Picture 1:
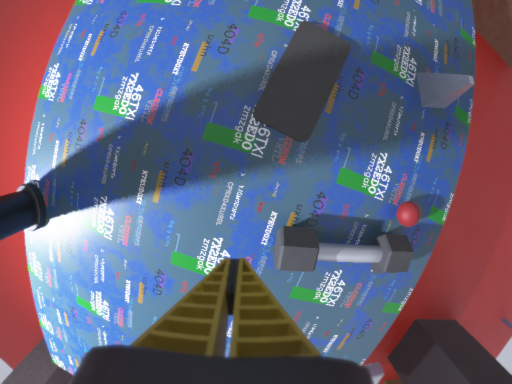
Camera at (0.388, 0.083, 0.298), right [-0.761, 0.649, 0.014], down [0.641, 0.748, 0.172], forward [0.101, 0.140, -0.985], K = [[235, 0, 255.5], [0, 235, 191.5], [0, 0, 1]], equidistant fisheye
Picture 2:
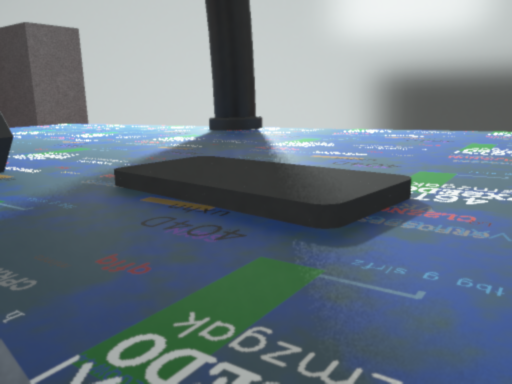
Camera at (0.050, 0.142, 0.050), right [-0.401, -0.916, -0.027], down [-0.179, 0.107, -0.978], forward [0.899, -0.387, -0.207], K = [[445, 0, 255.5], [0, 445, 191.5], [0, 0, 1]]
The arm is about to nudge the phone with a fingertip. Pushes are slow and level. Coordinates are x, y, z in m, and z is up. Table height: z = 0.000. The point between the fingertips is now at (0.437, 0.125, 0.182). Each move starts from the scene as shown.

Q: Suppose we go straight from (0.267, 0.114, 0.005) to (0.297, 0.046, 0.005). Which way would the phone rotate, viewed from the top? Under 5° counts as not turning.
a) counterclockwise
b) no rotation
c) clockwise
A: c

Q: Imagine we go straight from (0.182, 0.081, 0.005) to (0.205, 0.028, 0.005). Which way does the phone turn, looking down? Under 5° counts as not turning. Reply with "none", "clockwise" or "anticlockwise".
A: anticlockwise

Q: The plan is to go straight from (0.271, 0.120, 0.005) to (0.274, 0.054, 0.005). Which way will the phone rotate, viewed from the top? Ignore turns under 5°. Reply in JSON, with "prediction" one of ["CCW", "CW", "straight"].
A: {"prediction": "straight"}

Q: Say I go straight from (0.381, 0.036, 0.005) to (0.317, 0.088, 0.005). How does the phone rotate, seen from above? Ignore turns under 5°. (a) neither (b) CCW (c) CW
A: b

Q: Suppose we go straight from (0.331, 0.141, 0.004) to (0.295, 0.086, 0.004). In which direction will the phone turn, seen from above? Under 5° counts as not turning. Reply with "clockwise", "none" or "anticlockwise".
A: clockwise

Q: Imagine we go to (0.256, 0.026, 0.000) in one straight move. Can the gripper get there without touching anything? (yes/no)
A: no

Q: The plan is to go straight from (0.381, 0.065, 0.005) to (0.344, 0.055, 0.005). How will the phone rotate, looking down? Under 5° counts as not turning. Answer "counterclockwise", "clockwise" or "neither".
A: neither
